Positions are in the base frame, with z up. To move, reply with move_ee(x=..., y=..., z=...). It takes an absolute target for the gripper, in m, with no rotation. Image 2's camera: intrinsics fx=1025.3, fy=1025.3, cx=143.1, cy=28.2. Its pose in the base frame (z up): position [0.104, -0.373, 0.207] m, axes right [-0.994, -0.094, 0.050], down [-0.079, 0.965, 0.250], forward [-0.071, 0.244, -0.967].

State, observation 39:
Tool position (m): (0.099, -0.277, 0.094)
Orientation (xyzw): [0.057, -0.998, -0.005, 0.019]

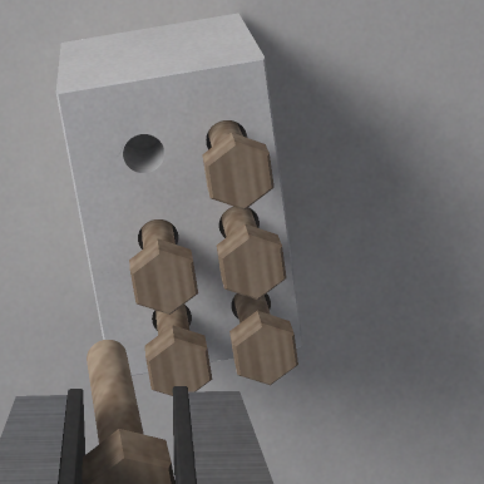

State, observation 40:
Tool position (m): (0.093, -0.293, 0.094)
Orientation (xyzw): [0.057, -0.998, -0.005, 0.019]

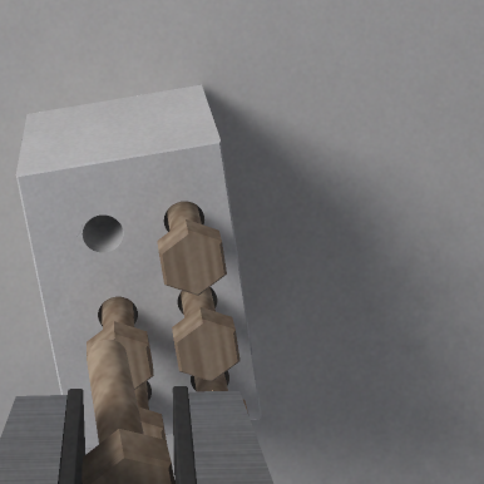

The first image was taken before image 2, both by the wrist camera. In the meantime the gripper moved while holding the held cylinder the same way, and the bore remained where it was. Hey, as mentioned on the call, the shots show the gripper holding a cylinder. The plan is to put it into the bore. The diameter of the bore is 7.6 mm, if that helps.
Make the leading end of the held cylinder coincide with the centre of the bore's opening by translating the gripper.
move_ee(x=0.093, y=-0.293, z=0.054)

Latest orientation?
[0.057, -0.998, -0.005, 0.019]

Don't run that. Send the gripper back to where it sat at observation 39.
move_ee(x=0.099, y=-0.277, z=0.094)
